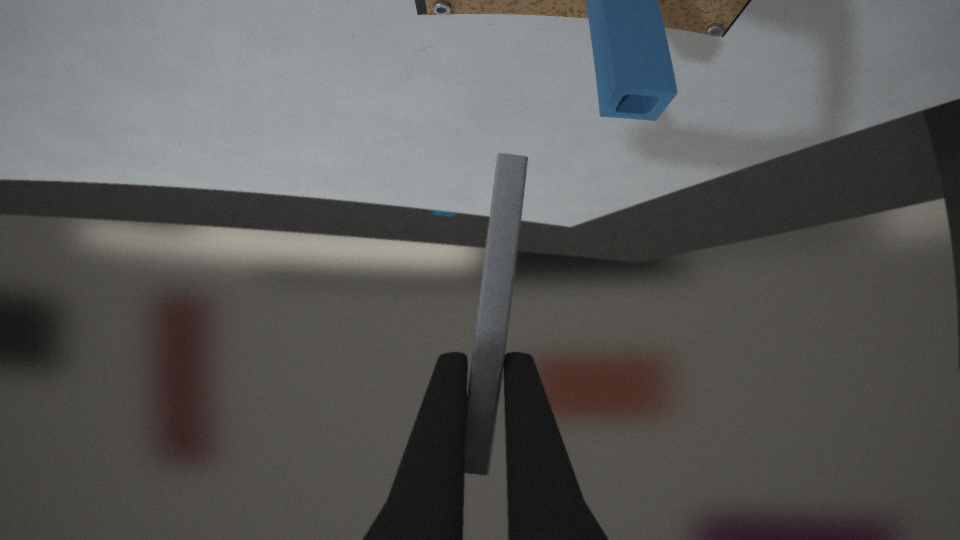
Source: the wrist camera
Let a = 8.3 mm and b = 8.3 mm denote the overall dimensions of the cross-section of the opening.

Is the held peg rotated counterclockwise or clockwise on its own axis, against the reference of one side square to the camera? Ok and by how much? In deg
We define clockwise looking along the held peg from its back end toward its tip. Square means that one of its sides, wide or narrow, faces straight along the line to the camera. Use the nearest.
1 degree clockwise
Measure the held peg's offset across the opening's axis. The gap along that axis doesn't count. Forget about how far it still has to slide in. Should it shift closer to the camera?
Yes
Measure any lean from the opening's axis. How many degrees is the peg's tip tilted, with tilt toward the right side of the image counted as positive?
8°
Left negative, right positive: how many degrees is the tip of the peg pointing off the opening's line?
8°
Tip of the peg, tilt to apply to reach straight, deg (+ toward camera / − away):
-2°
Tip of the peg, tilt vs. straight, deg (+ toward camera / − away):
2°
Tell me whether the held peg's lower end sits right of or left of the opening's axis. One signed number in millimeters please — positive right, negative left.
-29.4
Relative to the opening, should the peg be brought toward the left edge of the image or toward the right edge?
It should be brought toward the right edge.
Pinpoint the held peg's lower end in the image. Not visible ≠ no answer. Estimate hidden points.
[512, 159]
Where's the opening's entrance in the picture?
[637, 104]
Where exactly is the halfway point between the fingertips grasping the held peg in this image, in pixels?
[485, 360]
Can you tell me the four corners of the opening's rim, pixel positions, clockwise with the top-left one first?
[624, 94], [661, 97], [648, 114], [614, 112]
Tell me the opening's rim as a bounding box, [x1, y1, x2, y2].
[614, 94, 661, 114]
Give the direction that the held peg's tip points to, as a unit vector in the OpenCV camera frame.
[0.12, -0.99, 0.08]
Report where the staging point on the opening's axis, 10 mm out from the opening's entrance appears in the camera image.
[642, 146]
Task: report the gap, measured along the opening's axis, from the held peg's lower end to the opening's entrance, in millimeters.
6.4
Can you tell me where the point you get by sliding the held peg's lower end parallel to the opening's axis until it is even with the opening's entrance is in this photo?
[511, 135]
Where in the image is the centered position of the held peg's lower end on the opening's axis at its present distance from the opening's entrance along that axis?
[640, 131]
